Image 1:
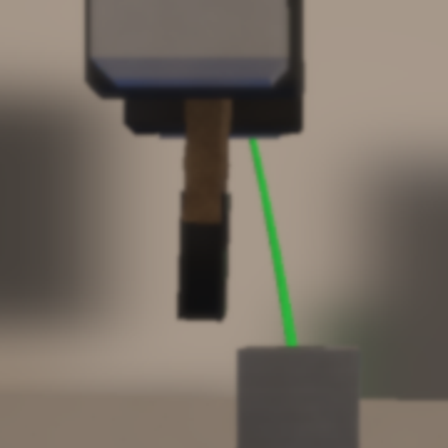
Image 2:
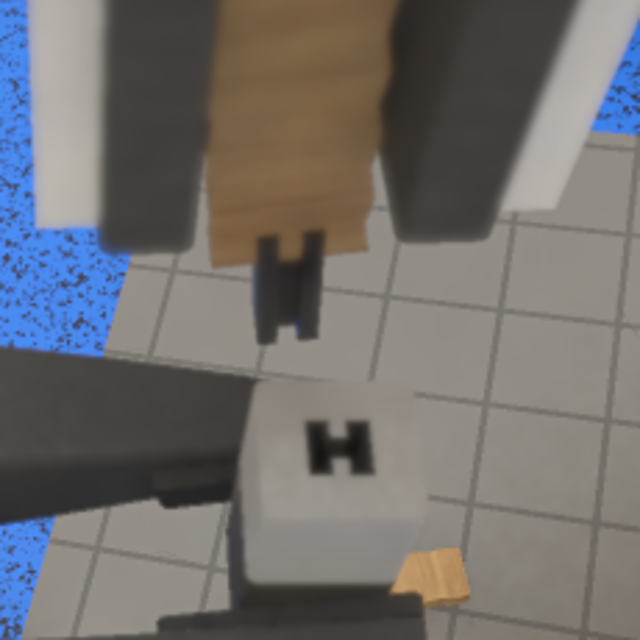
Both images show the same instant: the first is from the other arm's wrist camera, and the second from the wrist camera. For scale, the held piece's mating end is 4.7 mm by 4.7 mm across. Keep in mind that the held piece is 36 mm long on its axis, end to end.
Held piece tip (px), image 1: (202, 318)
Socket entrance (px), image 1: (300, 347)
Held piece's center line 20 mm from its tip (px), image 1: (209, 122)
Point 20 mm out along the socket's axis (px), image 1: (300, 162)
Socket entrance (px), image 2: (339, 447)
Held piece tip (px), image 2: (284, 318)
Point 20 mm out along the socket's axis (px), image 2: (392, 283)
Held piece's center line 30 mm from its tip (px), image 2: (293, 30)
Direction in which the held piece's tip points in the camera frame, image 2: [0.14, 0.41, 0.90]
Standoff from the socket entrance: 3.2 mm
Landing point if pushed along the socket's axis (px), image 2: (279, 342)
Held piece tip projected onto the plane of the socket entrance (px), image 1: (202, 349)
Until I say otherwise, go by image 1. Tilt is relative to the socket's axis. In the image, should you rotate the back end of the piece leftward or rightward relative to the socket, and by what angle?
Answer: Leftward, 2°
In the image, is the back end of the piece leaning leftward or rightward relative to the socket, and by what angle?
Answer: Rightward, 2°
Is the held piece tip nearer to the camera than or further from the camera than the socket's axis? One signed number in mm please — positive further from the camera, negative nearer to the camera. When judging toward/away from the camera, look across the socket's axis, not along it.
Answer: -3.0
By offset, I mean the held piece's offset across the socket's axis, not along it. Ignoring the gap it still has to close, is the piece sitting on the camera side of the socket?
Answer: Yes
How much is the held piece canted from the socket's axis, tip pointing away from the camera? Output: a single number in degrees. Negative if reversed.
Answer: 7
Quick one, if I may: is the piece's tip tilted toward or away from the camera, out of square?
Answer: Away
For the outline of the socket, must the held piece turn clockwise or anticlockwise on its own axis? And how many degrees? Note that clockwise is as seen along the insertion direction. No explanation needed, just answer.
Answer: Clockwise, 3 degrees
